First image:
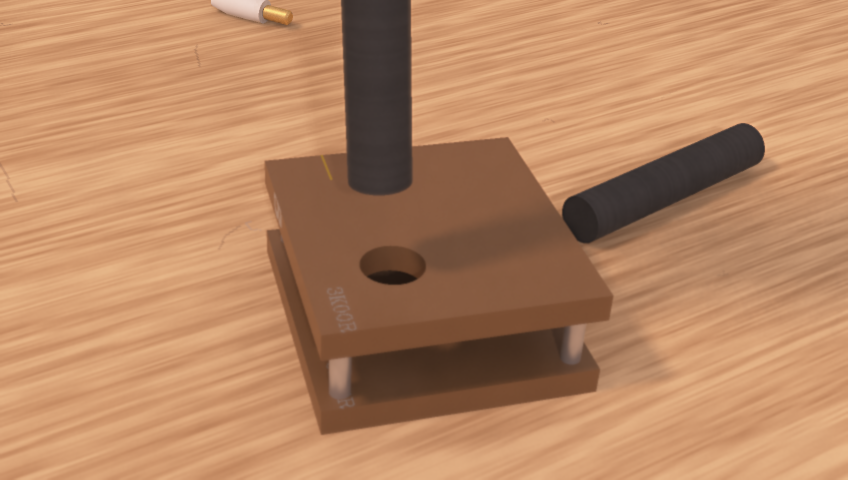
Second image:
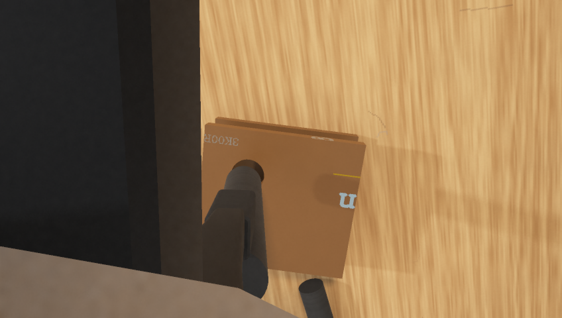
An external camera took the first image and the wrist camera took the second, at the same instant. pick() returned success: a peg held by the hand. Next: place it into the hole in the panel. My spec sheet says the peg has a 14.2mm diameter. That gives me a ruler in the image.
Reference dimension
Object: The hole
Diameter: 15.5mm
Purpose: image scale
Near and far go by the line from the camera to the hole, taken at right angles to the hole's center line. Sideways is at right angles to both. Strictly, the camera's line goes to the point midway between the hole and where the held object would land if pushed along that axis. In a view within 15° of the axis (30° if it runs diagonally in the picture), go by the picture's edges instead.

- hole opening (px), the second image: (247, 175)
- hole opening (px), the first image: (392, 264)
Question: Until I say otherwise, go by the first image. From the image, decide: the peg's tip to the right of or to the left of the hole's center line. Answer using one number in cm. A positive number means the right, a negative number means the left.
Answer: -0.4
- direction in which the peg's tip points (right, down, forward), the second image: [-0.07, -0.23, 0.97]
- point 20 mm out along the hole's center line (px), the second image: (241, 188)
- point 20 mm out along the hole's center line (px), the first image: (396, 192)
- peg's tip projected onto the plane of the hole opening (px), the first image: (377, 264)
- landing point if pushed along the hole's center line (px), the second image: (250, 168)
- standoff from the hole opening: 2.3 cm
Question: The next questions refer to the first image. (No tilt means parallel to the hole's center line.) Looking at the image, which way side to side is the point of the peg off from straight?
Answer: Right
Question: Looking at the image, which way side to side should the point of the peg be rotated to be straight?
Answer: Left
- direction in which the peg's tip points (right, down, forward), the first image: [0.00, 0.88, 0.48]
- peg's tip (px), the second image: (243, 183)
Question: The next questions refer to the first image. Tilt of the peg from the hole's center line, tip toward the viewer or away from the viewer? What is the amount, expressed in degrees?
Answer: toward, 6°
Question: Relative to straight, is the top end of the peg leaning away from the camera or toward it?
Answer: It leans 6 degrees away from the camera.
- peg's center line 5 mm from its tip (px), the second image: (243, 186)
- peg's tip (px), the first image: (380, 180)
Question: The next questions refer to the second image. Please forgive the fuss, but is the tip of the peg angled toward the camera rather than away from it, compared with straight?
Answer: No
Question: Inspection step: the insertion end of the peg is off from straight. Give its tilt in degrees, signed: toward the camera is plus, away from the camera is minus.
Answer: -3°
